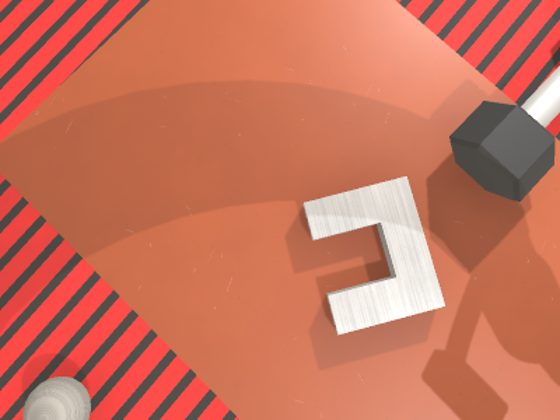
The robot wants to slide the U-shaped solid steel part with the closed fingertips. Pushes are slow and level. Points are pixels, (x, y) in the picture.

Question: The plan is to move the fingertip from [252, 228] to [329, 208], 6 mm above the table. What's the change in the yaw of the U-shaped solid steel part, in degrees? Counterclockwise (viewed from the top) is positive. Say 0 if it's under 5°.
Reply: -16
